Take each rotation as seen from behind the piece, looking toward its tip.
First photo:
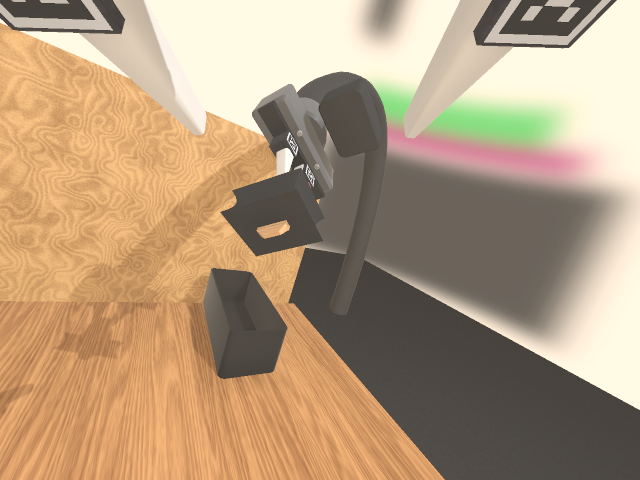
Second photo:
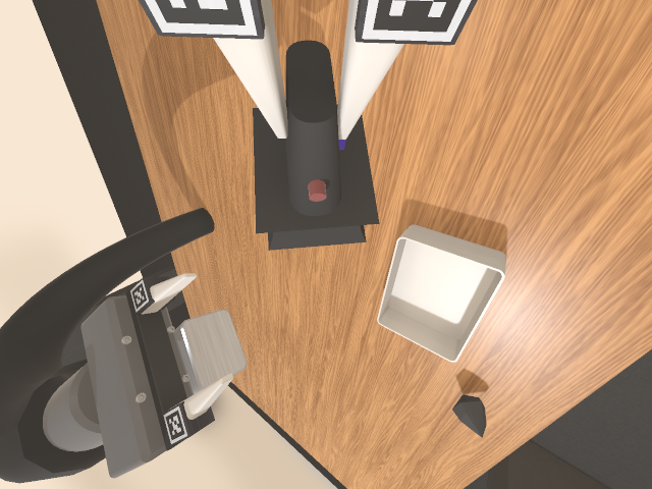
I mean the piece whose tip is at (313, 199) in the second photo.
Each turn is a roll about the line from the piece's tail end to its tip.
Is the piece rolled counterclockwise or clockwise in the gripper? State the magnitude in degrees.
5° counterclockwise
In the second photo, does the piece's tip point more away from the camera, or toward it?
away
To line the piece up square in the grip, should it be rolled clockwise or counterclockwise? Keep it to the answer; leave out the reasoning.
clockwise
